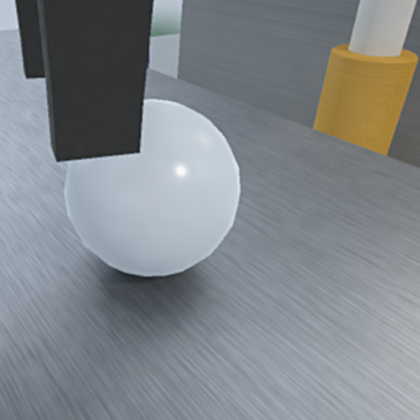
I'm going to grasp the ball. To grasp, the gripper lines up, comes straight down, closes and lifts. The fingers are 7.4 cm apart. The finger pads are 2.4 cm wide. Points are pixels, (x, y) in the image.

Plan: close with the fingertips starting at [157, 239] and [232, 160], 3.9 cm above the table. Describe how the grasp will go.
It's held firmly, and lifts cleanly.
